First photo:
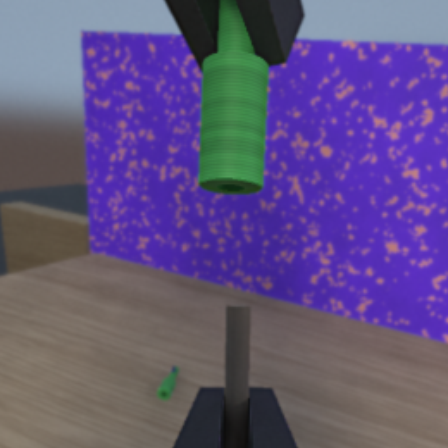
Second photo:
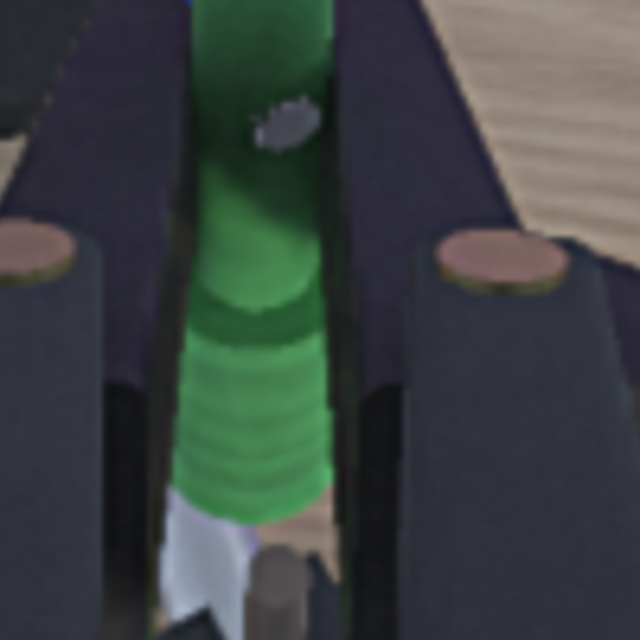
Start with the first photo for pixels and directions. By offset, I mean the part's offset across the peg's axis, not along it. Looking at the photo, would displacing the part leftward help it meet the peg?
No
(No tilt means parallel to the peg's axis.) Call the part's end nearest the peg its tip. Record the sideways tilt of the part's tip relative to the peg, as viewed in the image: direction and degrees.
Left, 2°
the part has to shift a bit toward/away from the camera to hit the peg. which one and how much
toward, 1.2 mm
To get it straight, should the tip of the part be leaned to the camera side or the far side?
Lean it 2° to the far side.
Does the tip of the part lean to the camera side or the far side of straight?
It leans to the camera side, by 2°.
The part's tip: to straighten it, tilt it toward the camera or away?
Away, by 2°.
